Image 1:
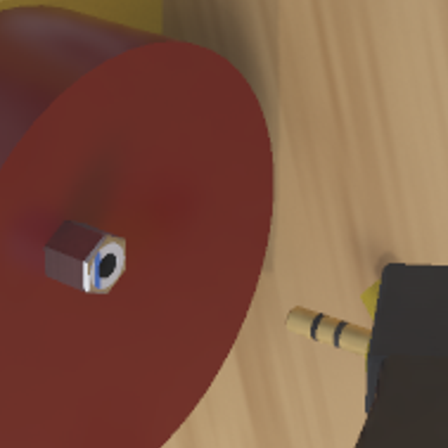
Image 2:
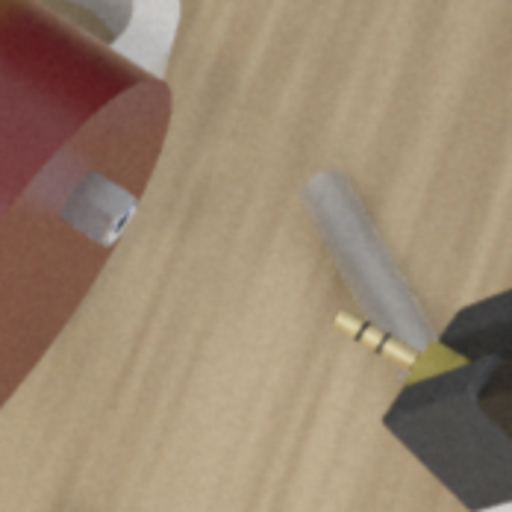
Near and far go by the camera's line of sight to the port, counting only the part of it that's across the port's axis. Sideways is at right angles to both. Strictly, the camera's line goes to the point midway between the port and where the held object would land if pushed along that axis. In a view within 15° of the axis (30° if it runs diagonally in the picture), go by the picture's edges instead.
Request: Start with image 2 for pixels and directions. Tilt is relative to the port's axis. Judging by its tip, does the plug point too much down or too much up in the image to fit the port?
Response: down
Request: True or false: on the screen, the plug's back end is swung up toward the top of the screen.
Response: True
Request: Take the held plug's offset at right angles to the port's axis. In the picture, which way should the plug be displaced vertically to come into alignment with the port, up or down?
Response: Down
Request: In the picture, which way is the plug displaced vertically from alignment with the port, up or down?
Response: Up
